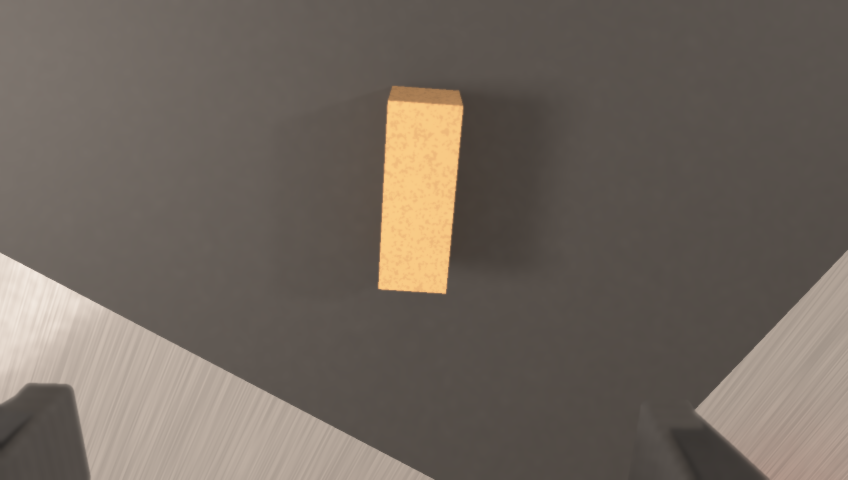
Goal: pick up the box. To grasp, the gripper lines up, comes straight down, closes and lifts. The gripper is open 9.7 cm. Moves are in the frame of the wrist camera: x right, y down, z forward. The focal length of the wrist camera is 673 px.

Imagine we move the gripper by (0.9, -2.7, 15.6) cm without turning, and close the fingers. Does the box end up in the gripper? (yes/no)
yes

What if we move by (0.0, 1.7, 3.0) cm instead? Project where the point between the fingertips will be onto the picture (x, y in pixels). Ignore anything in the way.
(372, 474)

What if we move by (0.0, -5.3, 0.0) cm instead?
(358, 138)
